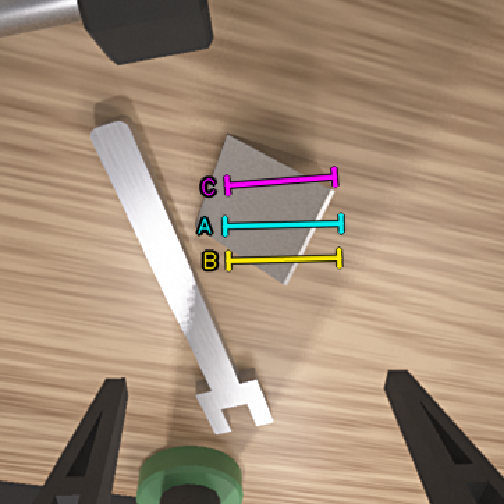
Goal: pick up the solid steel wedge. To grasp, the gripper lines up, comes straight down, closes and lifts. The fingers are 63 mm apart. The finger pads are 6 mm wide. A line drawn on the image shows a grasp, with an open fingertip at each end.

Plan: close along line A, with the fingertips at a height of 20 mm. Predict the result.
It slips out of the fingers as they lift.
